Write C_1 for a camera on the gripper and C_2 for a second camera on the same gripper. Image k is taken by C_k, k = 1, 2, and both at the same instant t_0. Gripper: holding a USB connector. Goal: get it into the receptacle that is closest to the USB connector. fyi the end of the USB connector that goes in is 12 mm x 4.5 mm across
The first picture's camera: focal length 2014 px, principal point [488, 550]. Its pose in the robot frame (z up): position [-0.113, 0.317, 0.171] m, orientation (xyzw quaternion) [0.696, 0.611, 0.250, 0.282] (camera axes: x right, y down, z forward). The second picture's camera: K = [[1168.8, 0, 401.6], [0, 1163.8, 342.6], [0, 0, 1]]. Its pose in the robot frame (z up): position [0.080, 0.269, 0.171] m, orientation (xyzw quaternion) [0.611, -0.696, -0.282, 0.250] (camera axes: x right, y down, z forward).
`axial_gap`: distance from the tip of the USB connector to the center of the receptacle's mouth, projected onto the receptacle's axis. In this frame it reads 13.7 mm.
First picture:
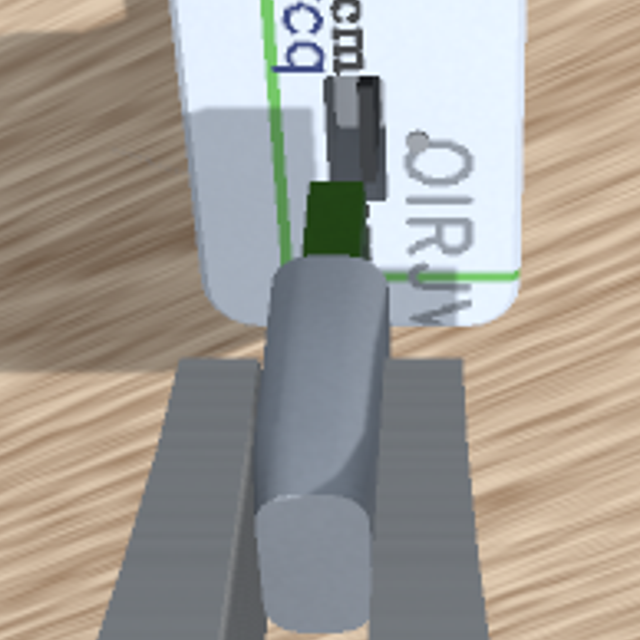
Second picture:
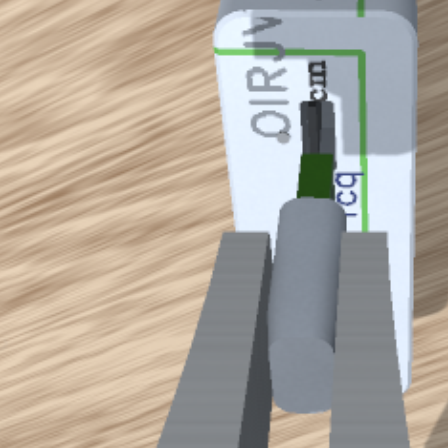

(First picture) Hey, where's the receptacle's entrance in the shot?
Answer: [355, 140]
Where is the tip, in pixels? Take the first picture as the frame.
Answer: [340, 242]
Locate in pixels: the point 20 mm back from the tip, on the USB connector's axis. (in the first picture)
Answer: [328, 399]
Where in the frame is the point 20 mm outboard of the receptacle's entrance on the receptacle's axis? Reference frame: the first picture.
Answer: [345, 280]
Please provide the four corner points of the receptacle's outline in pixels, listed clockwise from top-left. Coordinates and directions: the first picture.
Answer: [322, 76], [383, 76], [387, 202], [329, 201]
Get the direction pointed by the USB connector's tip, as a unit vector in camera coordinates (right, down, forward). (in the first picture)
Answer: [-0.01, -0.70, 0.72]
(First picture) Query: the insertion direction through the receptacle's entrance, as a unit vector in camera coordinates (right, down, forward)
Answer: [0.00, -0.70, 0.72]
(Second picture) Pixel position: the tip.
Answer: [319, 186]
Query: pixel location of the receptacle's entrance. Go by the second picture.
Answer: [318, 136]
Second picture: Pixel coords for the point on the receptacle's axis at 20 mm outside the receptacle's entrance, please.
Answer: [311, 218]
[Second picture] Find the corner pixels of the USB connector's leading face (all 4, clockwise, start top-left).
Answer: [301, 152], [333, 152], [336, 219], [305, 219]
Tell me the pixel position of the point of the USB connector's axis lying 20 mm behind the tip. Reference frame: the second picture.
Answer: [311, 278]
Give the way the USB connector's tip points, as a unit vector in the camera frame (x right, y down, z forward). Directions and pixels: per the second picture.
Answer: [0.00, -0.70, 0.71]
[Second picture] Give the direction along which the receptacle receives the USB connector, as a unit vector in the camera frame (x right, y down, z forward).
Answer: [0.00, -0.70, 0.72]
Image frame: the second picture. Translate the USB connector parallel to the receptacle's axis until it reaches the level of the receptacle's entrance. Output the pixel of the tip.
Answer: [323, 132]
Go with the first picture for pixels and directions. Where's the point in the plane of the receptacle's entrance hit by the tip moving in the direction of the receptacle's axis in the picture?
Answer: [347, 148]
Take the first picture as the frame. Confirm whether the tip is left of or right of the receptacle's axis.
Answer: left
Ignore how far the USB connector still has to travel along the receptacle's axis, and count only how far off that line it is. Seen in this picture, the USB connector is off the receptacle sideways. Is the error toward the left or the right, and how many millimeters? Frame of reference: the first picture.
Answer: Toward the left, 0.6 mm
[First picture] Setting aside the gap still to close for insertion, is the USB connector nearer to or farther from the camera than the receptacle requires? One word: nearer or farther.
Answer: farther
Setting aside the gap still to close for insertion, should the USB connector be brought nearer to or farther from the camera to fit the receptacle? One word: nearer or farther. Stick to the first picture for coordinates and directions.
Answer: nearer
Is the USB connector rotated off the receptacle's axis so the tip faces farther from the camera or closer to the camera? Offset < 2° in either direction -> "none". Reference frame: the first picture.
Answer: none
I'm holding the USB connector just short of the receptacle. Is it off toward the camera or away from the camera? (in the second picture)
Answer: It's off toward the camera.
